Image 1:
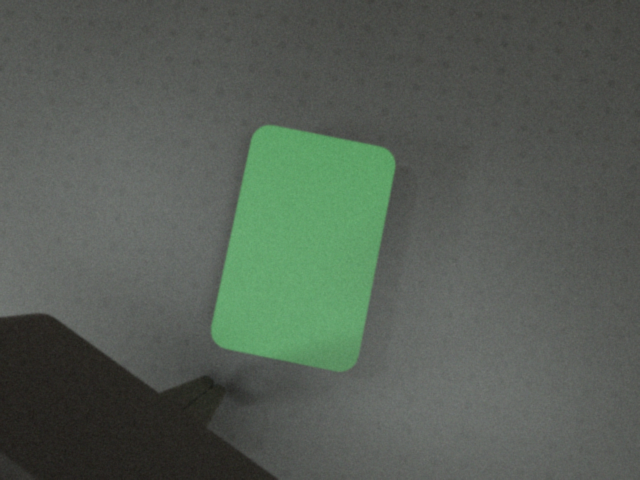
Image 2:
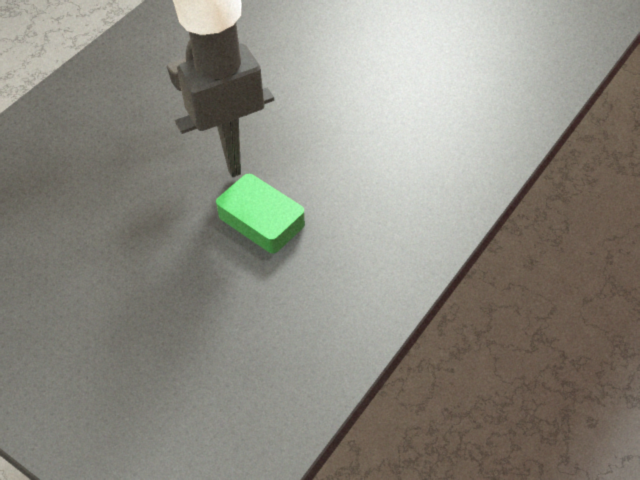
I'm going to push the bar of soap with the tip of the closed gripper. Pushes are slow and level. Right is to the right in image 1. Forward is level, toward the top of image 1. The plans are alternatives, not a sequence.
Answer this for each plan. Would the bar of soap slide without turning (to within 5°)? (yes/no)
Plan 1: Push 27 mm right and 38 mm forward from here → yes
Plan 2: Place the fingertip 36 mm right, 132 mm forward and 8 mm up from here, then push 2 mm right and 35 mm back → yes
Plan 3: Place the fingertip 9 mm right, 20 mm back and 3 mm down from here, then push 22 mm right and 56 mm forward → yes
